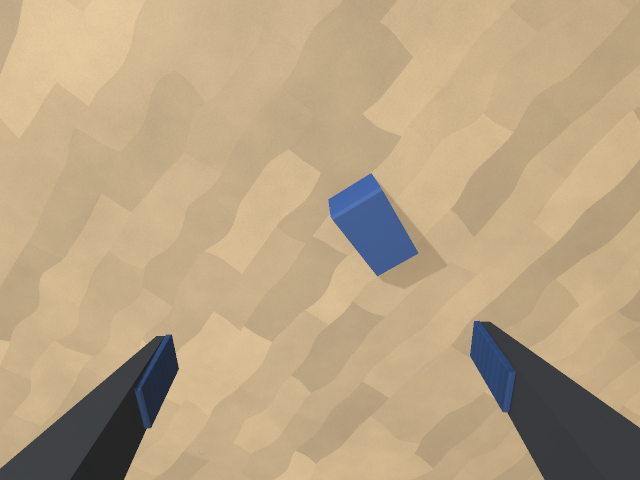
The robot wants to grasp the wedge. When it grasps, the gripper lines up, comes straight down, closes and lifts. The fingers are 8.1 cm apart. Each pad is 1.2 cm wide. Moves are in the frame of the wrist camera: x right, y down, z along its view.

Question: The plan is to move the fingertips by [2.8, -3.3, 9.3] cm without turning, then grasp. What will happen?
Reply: It slips out of the fingers as they lift.

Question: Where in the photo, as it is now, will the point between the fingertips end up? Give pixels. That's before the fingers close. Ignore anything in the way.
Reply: [376, 231]

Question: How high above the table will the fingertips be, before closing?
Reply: 2.3 cm
